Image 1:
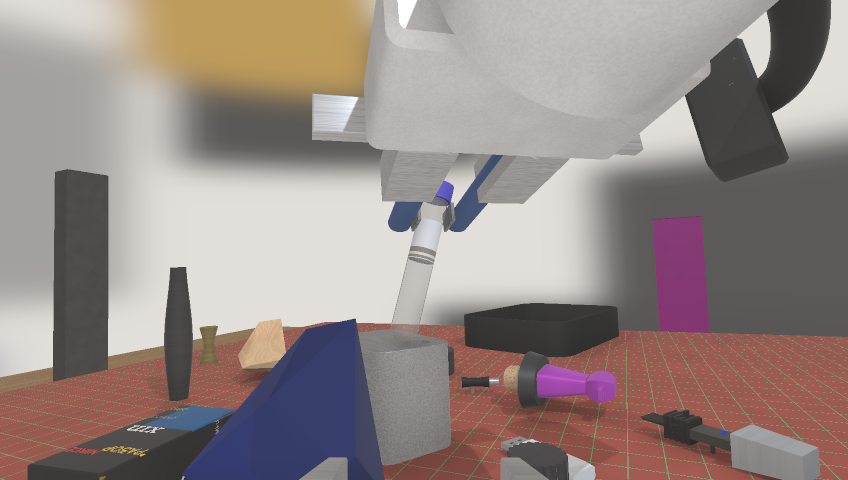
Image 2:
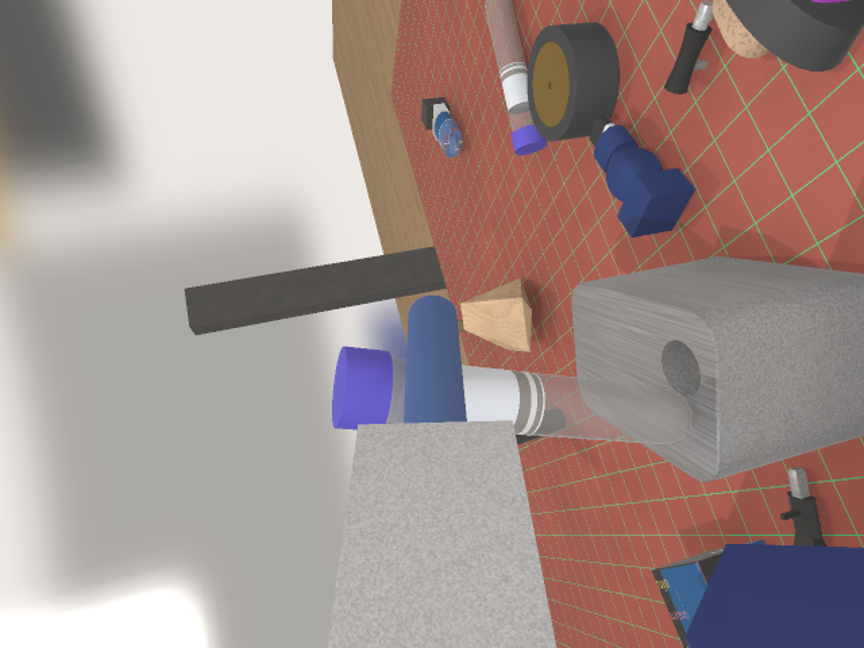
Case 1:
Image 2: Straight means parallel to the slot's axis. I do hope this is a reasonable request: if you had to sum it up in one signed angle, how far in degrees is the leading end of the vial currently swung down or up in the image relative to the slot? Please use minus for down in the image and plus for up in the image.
-16°
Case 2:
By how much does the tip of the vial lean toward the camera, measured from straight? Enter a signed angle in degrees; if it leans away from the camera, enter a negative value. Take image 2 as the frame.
-9°
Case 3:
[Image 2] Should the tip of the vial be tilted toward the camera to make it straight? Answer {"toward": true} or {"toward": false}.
{"toward": true}
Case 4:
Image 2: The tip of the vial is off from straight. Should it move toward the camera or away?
toward
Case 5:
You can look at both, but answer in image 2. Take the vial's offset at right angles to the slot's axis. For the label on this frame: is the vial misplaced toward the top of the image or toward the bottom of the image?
Bottom
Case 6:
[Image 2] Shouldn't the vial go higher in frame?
Yes
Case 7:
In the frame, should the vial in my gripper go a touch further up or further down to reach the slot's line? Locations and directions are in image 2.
up
